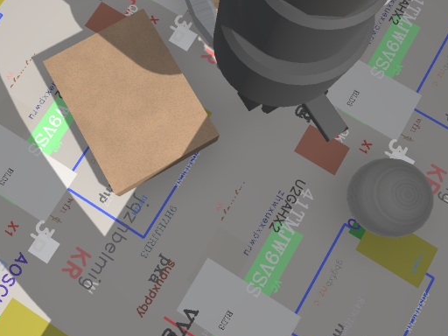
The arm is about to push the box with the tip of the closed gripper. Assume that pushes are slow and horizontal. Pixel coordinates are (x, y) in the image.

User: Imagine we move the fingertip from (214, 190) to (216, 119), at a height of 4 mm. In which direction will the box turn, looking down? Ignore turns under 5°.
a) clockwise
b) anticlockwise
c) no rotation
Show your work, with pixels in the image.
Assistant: In the image, it goes mostly up.
The center of mass is at (131, 101).
The push's line passes right of the center of mass.
Pushing up, right of the center of mass, turns it counterclockwise.
Answer: b
